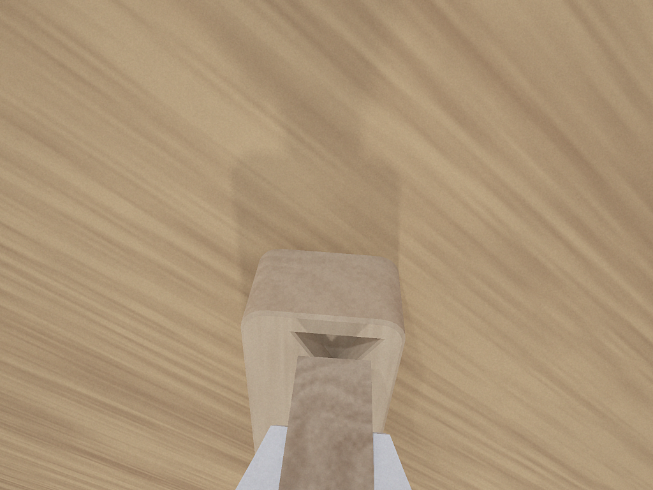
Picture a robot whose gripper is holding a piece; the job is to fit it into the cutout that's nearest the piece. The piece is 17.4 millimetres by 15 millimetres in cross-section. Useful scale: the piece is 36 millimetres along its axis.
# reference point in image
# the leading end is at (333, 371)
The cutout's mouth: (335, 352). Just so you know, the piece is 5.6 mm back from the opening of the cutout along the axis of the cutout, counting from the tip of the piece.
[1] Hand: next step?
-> It's lined up and straight, so push it straight in.
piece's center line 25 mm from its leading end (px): (327, 477)
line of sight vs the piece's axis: 54°
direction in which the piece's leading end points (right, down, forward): [0.06, -0.60, 0.79]
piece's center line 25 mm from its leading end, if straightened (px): (327, 477)
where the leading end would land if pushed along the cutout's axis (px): (334, 352)
